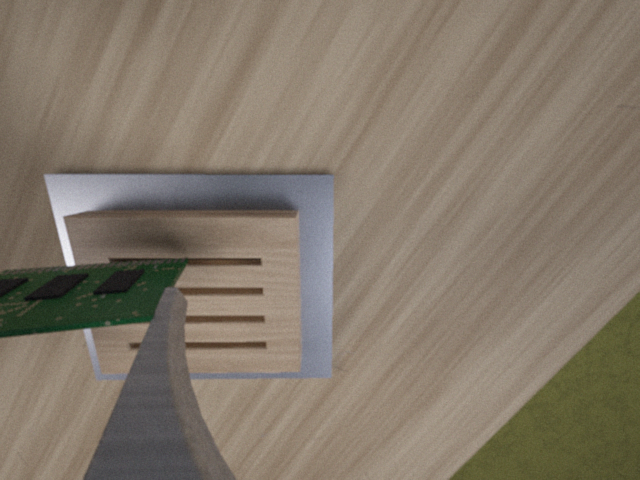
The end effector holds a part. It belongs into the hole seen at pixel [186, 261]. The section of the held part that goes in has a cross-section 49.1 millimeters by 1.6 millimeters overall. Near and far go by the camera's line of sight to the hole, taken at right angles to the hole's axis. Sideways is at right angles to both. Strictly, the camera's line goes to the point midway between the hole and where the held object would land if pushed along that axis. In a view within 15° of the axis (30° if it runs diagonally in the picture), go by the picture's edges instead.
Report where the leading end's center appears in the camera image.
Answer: [103, 265]
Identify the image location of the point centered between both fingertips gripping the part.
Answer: [65, 294]
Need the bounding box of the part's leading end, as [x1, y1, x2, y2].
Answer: [8, 257, 186, 274]
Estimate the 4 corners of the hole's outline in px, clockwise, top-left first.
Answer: [110, 258], [260, 258], [261, 265], [111, 265]
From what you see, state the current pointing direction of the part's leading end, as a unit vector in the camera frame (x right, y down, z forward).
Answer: [-0.22, -0.31, 0.93]
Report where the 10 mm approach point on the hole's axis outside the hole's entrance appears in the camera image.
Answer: [171, 273]
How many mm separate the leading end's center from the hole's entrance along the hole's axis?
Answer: 7.1 mm
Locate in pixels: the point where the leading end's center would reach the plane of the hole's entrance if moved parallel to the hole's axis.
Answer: [118, 257]
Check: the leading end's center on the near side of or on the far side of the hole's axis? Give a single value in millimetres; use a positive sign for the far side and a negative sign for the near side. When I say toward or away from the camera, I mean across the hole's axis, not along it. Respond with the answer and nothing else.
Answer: 18.4
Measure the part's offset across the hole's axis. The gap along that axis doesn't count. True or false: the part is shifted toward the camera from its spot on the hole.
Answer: False
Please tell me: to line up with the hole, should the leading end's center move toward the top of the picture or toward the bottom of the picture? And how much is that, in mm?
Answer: Down, 12.6 mm
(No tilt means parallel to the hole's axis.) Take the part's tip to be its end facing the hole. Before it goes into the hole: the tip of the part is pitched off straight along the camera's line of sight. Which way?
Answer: Away from the lens
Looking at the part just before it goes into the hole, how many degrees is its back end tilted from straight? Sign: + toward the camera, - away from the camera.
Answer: +9°
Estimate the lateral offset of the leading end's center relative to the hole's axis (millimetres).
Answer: 22.3 mm
